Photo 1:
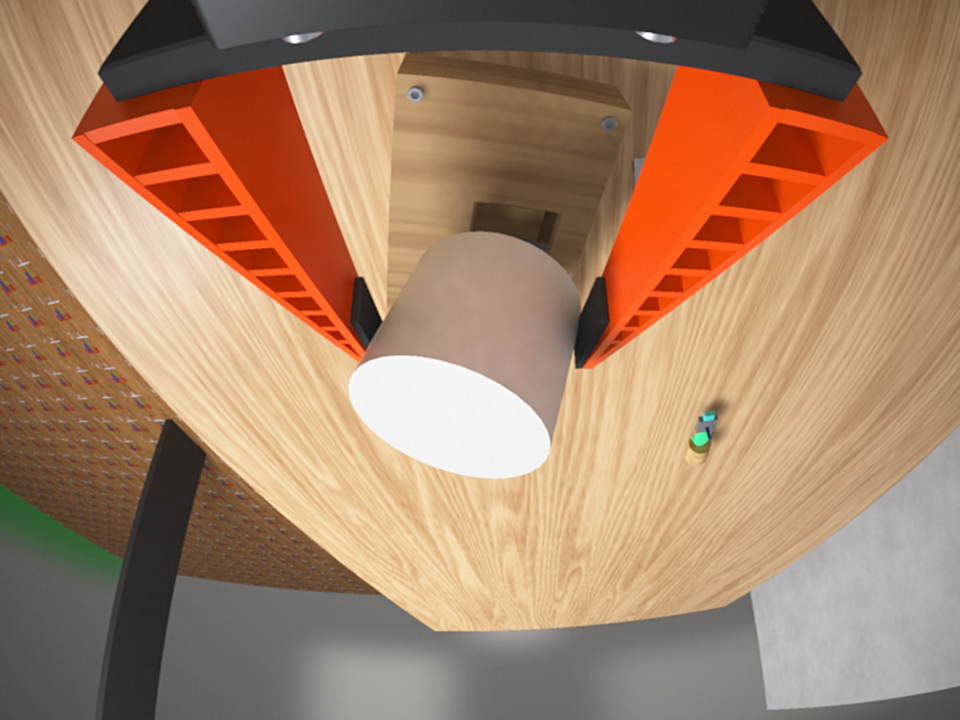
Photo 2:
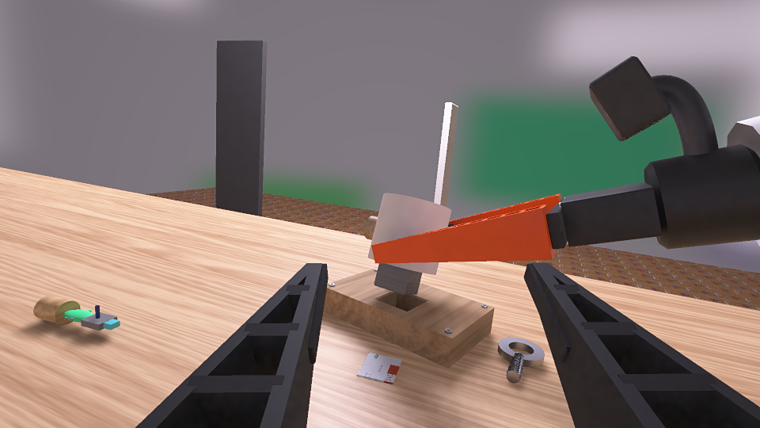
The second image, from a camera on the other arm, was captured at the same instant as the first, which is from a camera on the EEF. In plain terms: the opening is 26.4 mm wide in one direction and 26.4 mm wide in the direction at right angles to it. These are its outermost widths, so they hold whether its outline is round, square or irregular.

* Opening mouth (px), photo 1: (510, 240)
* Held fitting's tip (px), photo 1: (509, 264)
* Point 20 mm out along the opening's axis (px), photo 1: (513, 281)
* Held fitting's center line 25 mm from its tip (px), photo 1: (489, 315)
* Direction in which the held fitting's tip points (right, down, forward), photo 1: [0.28, -0.73, 0.62]
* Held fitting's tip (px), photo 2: (395, 290)
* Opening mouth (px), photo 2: (401, 299)
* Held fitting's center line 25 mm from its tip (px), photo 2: (404, 256)
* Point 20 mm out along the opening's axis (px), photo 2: (404, 273)
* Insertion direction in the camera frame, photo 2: [-0.09, 0.98, 0.19]
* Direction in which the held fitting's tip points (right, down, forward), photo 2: [-0.25, 0.97, -0.05]
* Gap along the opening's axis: 6 mm
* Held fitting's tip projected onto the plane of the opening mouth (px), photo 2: (394, 297)
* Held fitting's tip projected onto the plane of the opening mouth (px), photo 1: (509, 254)
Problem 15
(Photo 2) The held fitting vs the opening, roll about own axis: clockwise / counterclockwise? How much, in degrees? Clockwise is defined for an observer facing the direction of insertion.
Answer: 8° counterclockwise
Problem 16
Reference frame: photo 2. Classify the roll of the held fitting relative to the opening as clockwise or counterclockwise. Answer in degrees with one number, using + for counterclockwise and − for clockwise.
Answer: 8
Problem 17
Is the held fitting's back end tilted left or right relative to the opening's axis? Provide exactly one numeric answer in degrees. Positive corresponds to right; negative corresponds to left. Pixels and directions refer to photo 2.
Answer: 8
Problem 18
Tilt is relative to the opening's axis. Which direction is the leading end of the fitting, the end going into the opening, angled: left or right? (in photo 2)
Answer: left
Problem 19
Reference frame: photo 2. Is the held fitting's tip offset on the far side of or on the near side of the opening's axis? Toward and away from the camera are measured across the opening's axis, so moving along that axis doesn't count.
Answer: Far side
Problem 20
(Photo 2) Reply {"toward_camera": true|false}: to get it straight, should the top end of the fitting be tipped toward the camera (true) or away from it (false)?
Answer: {"toward_camera": true}
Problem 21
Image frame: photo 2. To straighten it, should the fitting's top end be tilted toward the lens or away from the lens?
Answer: Toward the lens, 15 degrees.
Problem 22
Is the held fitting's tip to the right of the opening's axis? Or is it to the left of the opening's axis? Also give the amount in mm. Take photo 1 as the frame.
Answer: 1 mm left
